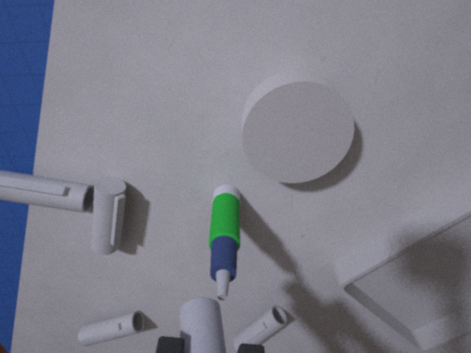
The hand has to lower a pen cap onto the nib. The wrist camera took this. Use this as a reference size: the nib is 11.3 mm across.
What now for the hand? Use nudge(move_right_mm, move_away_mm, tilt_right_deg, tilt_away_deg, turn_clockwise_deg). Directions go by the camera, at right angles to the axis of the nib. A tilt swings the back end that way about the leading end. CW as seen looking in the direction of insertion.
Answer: nudge(7.5, -2.4, -9, 0, 0)

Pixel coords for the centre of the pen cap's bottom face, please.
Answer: (200, 309)

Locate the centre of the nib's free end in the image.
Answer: (222, 297)

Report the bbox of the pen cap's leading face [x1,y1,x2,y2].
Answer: [179, 296, 220, 321]

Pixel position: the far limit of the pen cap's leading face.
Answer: (199, 321)

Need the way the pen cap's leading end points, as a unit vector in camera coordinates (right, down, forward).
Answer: [-0.16, -0.55, 0.82]

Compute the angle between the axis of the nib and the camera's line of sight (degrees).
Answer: 53

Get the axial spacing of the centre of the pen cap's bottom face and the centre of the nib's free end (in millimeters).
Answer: 3.6

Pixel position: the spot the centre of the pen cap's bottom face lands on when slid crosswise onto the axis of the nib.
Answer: (222, 306)

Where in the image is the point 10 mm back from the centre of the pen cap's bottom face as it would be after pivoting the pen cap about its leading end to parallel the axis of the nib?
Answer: (197, 336)

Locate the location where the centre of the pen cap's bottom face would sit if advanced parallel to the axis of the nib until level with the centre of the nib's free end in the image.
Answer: (201, 300)

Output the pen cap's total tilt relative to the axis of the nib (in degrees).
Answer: 9
